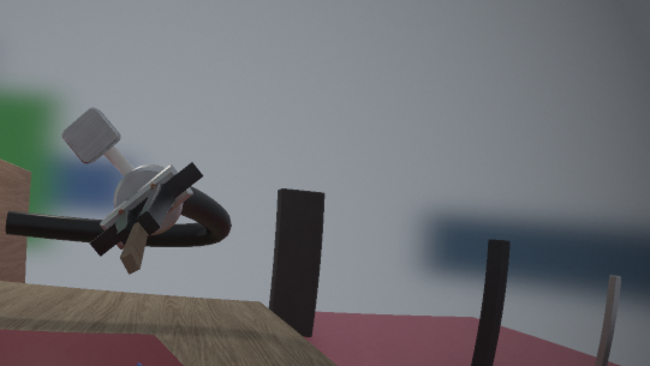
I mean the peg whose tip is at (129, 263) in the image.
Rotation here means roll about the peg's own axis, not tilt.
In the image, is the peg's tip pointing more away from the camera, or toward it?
Toward

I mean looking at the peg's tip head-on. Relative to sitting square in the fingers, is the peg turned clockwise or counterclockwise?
Clockwise

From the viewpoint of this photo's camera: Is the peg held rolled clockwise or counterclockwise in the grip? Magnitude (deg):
11 degrees clockwise

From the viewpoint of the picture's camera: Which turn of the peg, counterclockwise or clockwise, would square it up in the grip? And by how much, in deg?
11 degrees counterclockwise
